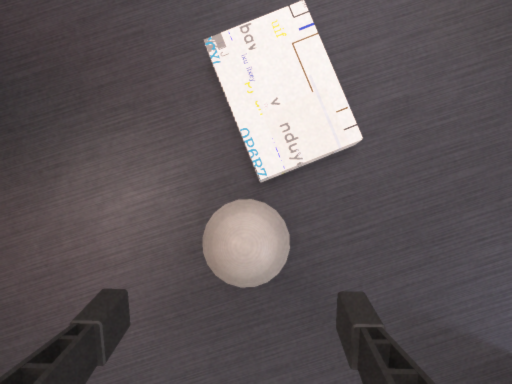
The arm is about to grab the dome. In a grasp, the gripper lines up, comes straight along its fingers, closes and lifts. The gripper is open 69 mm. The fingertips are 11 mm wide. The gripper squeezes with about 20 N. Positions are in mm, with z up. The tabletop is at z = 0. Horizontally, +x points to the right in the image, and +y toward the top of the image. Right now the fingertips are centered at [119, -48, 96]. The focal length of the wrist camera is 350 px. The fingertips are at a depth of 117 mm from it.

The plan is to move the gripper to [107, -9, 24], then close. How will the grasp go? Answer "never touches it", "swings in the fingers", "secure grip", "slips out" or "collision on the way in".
never touches it

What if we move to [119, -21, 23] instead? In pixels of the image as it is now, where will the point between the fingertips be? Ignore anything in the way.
[244, 222]

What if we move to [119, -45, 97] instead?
[232, 300]

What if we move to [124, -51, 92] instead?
[248, 314]

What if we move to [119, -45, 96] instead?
[232, 298]
